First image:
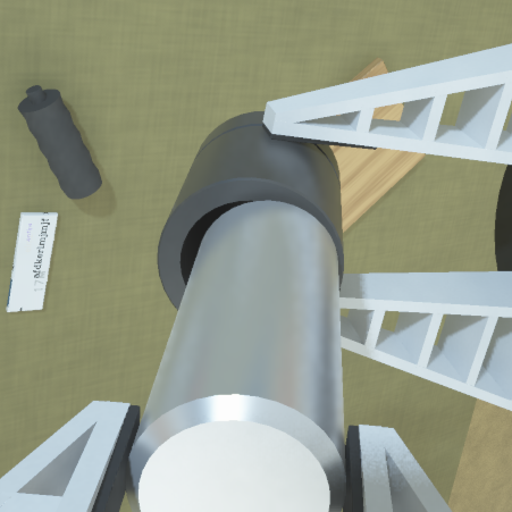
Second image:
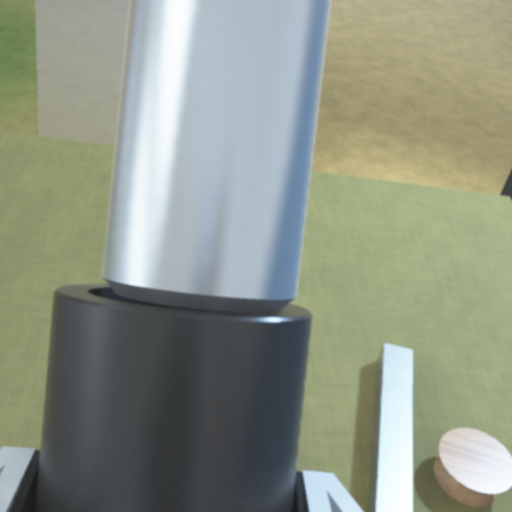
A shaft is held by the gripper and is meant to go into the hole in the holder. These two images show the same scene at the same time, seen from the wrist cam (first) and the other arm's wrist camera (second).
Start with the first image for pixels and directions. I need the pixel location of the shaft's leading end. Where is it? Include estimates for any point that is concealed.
(269, 260)
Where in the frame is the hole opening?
(250, 265)
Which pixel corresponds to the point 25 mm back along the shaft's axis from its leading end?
(259, 328)
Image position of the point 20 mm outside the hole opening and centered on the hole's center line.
(240, 319)
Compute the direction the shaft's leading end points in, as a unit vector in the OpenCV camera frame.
[-0.03, -0.37, 0.93]
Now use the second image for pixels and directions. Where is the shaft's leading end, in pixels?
(198, 300)
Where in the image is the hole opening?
(185, 298)
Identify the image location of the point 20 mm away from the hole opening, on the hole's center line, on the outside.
(198, 156)
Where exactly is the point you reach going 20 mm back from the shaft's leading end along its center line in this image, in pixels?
(214, 153)
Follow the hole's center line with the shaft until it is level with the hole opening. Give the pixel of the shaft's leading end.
(198, 302)
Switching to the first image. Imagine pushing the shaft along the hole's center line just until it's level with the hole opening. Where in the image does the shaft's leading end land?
(269, 260)
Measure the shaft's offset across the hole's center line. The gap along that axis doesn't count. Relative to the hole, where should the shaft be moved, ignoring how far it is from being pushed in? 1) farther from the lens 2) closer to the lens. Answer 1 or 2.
1
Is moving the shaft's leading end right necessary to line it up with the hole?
no
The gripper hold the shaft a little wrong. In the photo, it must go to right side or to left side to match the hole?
Left side
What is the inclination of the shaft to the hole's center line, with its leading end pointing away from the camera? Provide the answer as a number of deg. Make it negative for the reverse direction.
1
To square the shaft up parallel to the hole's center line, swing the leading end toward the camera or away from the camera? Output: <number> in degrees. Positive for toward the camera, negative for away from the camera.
1
